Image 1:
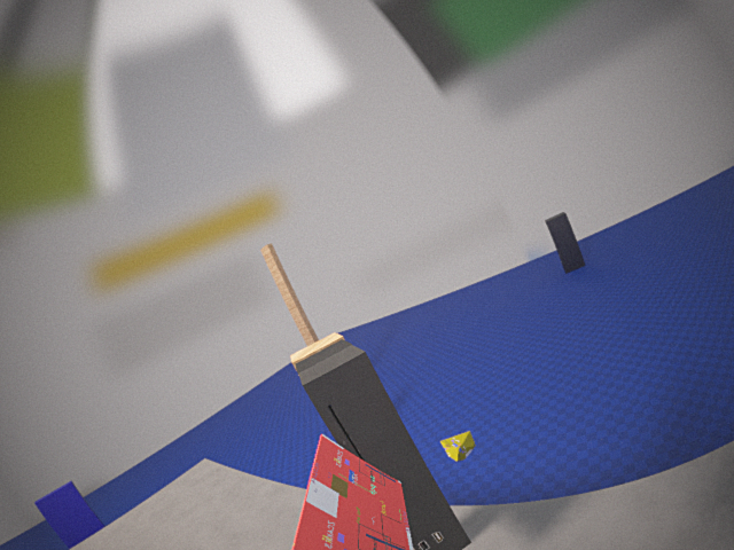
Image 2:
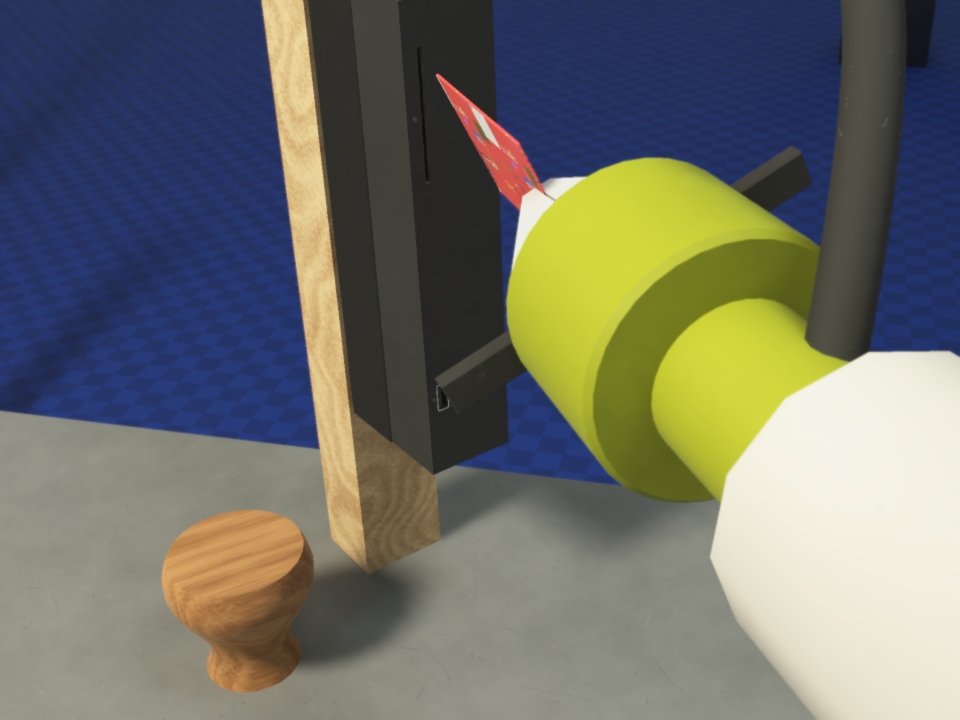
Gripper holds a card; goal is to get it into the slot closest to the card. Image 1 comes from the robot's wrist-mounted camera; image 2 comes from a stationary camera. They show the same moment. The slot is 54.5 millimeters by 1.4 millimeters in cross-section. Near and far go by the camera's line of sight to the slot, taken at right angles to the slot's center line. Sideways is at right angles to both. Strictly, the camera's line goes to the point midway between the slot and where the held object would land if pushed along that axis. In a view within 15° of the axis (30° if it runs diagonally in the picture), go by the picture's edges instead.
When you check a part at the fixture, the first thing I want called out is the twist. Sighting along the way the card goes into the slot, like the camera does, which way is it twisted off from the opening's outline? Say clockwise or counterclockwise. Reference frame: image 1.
counterclockwise
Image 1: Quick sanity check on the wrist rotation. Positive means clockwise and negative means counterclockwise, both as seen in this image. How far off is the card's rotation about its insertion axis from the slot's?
-25°
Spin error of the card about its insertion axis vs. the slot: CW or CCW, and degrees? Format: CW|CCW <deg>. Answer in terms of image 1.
CCW 25
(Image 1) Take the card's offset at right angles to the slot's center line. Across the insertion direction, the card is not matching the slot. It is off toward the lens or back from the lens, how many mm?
Toward the lens, 1.2 mm.
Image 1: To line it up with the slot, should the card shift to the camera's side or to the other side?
the other side
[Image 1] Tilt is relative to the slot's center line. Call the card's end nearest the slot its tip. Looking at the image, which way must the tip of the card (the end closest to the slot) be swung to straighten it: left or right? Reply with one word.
left
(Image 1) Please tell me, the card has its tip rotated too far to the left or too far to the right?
Too far to the right.
